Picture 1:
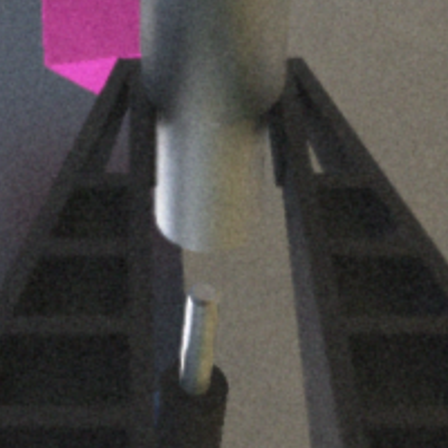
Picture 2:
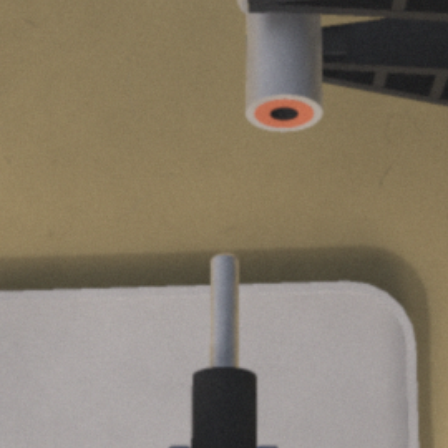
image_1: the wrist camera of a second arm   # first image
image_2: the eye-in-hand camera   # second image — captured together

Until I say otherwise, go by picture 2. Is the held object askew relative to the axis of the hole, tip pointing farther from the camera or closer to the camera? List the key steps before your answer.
If it were straight, the held object would be seen about 69° from end-on
It's seen about 66° from end-on
Its back end leans 69 - 66 = 3° closer to the camera, so its tip points farther from the camera
=> Farther
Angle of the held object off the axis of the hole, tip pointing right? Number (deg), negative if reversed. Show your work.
Tip at (225, 256)
20 mm back along its center line: (224, 390)
If it were straight, that would be at (222, 392)
The difference has a component of 1.9 px right
At about 7.28 px/mm, that's 1.9 / 7.28 = 0.3 mm
Its back end leans asin(0.3 / 20) = 1° that way, so its tip points left
=> -1
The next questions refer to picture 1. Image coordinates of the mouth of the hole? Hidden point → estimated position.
(208, 212)
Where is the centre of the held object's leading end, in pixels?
(205, 291)
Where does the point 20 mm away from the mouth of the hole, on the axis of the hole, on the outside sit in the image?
(205, 332)
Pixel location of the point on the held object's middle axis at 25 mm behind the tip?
(190, 418)
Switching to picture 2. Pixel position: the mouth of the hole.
(284, 113)
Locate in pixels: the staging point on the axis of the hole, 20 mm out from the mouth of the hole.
(284, 238)
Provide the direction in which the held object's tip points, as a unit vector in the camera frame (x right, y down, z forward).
[0.01, -0.93, 0.36]
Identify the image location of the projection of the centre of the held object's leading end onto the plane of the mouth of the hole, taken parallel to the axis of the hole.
(227, 114)
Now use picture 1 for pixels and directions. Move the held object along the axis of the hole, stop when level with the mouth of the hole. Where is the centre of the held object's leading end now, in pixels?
(209, 157)
